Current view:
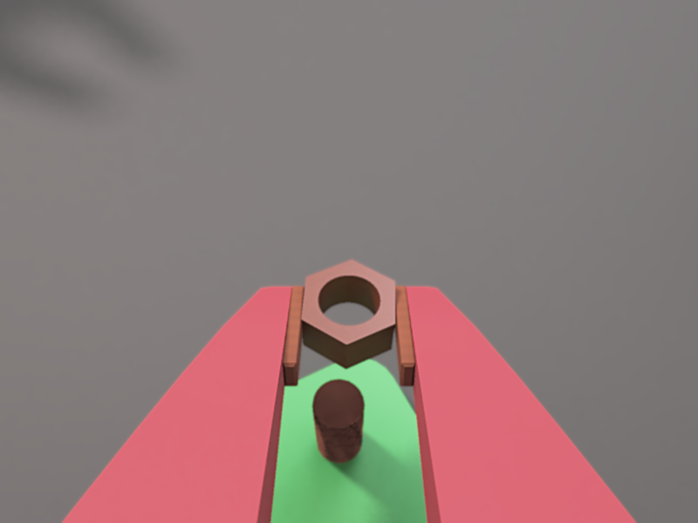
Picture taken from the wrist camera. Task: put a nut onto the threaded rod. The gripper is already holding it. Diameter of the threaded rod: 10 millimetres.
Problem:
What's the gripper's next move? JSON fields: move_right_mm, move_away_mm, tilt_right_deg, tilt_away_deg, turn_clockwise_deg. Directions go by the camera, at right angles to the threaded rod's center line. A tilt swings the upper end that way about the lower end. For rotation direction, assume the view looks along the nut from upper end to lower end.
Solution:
{"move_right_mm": -2.1, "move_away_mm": -11.4, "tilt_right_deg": -1, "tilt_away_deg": -5, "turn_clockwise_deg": 0}
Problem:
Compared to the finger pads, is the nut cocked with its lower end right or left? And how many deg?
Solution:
Left, 1°
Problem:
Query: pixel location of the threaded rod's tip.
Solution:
(338, 402)
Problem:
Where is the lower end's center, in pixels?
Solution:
(348, 326)
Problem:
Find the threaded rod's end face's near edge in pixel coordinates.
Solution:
(338, 427)
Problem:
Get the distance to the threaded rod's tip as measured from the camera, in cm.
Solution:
11.7 cm
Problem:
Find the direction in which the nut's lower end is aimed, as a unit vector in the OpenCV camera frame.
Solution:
[-0.02, 0.64, 0.77]
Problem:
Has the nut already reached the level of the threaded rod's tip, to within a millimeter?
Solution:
No
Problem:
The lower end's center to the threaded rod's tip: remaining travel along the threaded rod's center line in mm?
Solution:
8 mm
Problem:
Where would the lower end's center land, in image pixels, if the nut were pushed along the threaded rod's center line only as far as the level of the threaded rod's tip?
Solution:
(348, 346)
